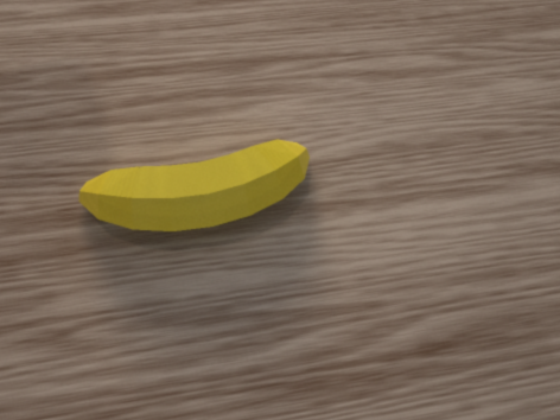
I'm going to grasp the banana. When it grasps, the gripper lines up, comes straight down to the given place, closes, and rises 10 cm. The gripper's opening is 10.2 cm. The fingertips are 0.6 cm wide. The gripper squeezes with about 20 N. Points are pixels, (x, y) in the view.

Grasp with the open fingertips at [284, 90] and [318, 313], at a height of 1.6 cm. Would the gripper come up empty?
Yes
